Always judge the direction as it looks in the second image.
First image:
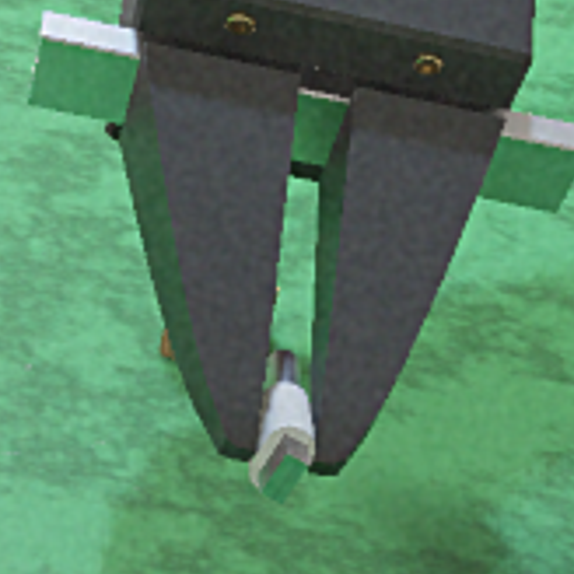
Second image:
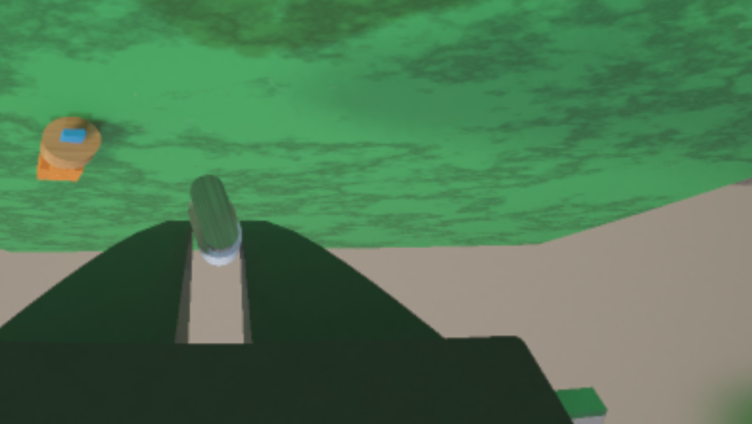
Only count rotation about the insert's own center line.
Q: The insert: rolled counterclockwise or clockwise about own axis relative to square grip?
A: counterclockwise

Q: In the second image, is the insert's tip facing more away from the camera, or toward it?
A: away
